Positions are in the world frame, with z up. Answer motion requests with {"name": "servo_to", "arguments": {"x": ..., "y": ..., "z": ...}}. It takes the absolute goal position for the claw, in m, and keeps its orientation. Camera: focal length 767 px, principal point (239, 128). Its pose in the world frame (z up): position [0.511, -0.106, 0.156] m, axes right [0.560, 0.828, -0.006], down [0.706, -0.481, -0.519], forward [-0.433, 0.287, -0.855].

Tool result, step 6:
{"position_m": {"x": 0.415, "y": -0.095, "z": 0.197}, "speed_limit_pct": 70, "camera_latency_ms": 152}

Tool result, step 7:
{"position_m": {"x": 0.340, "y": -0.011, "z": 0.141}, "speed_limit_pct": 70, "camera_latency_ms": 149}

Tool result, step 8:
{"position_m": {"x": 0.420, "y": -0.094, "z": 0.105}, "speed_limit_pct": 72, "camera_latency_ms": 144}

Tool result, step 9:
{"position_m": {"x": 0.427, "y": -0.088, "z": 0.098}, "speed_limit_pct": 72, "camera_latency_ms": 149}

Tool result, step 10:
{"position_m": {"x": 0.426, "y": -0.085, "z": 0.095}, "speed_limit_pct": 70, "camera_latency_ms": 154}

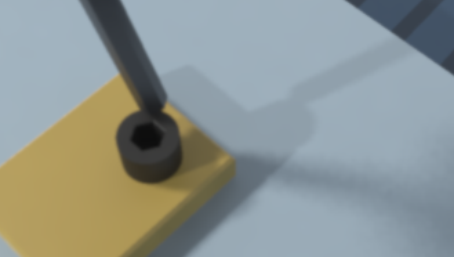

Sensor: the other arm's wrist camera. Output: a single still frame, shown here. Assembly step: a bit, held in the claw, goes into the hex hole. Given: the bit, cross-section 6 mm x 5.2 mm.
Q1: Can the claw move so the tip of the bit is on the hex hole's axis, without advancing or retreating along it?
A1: {"name": "servo_to", "arguments": {"x": 0.431, "y": -0.089, "z": 0.095}}
